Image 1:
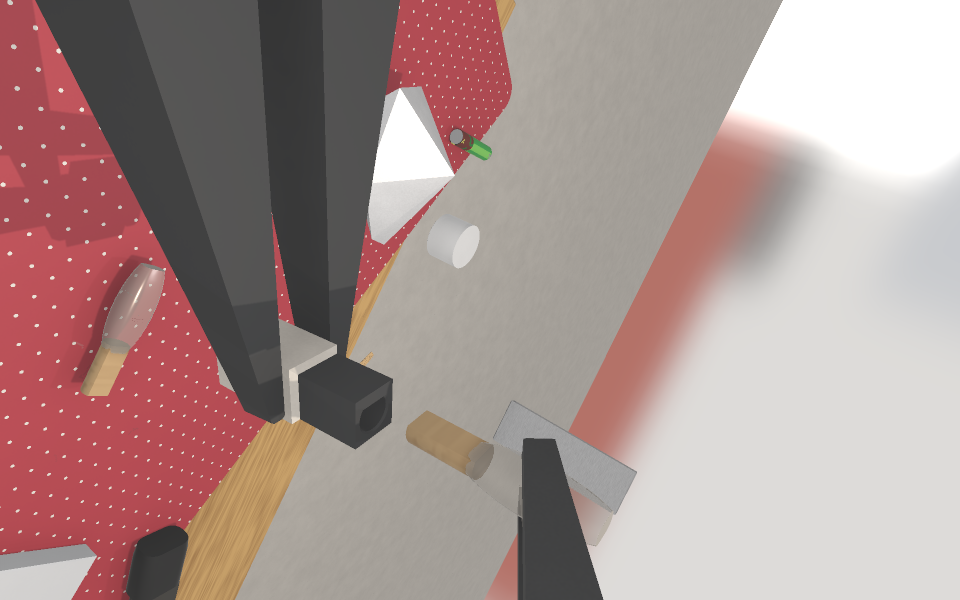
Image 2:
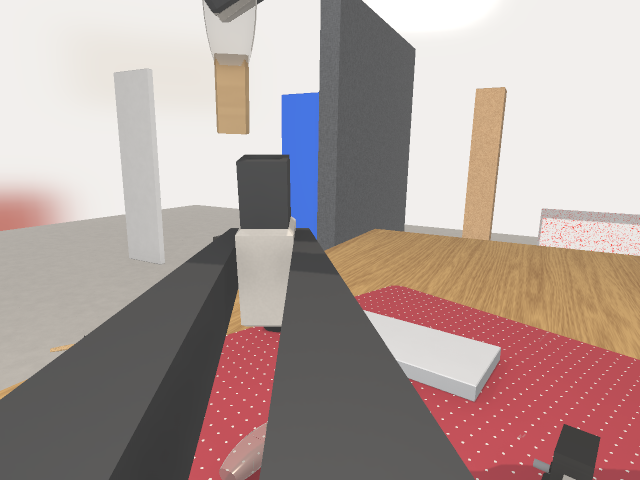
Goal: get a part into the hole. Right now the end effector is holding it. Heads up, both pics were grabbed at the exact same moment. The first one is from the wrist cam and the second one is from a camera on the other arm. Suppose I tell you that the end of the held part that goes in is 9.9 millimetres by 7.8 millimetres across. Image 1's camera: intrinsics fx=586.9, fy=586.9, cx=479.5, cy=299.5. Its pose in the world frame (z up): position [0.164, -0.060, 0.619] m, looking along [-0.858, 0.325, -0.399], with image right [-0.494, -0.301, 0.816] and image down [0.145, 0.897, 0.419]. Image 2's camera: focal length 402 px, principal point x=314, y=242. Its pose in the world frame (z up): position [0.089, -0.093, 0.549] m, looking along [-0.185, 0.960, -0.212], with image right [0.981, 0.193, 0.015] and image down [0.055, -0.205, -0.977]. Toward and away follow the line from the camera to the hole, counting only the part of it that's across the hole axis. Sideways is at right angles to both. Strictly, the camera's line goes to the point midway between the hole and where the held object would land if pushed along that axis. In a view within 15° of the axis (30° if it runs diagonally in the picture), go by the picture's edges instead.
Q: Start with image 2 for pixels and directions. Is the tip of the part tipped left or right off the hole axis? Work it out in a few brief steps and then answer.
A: Tip at x=233, y=133
30 mm back along its center line: x=230, y=24
If it were straight, that would be at x=226, y=23
The difference has a component of 4.3 px right
At about 3.59 px/mm, that's 4.3 / 3.59 = 1.2 mm
Its tail end leans asin(1.2 / 30) = 2° that way, so its tip points left
So: left
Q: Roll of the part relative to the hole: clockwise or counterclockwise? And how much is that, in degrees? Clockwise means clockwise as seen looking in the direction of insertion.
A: counterclockwise, 4 degrees
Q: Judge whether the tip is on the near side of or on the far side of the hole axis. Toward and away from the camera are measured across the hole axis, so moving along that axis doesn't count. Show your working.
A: Image 2: tip at x=233, y=133, hole at x=264, y=157
Image 1: tip at x=417, y=425, hole at x=374, y=413
Let g be the gap along the axis, d the offset away from image 2's camera, and s the offset to the right in image 2
s ≈ -8.8 mm
In image 2 it looks 7.6 mm out along the axis: 0.99 g + 0.14 d + 0.01 s = 7.6
In image 1 it looks -2.2 mm across the axis (down is positive): 0.59 d + 0.81 s = -2.2
Solving: g = 6.6 mm, d = 8.4 mm
So: far side
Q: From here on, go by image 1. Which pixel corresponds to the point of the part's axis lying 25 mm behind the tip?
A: x=493, y=467
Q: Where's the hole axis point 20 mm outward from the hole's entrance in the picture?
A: x=436, y=444
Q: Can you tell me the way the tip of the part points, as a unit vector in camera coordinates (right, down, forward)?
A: [-0.82, -0.32, 0.47]
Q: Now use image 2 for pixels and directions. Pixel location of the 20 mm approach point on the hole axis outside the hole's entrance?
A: x=261, y=85
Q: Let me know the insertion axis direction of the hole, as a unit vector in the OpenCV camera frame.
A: [0.00, 0.94, 0.34]
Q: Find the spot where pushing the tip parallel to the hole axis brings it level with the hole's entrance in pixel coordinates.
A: x=234, y=154
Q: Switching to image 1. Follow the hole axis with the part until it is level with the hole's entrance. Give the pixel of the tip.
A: x=398, y=416
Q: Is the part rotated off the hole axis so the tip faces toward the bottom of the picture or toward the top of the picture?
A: up
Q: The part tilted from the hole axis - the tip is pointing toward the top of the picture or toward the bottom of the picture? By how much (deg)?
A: up, 2 degrees
